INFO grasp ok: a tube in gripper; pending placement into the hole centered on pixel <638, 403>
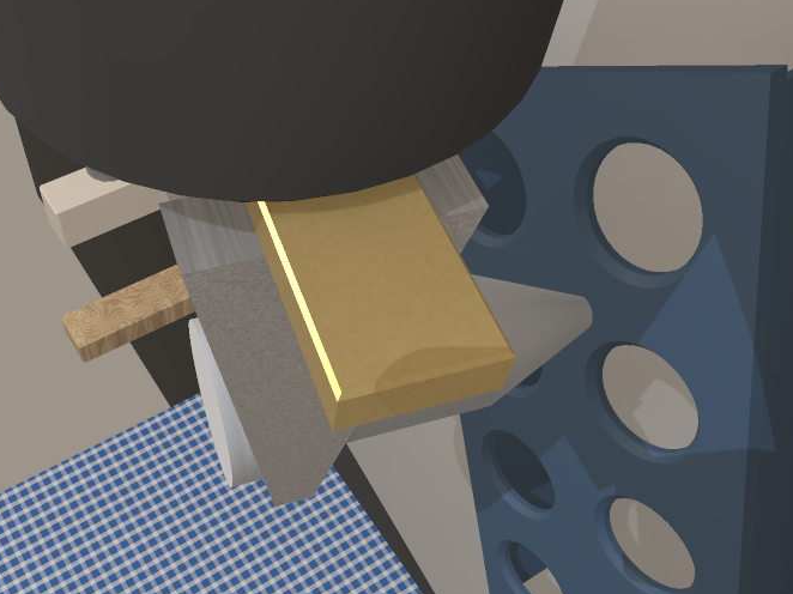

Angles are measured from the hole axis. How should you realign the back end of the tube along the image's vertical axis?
Tilt it down
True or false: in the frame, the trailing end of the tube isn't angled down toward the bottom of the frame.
True
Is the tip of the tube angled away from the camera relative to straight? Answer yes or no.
no
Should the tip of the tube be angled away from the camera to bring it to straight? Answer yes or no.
yes
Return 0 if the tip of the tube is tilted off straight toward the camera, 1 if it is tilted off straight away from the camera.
0
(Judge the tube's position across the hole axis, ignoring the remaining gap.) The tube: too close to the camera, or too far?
Too close
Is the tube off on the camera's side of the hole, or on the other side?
the camera's side
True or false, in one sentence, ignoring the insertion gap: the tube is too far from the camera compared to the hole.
False, it is not too far from the camera.
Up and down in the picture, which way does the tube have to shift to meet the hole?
Down
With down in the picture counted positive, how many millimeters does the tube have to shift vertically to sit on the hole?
24.1 mm
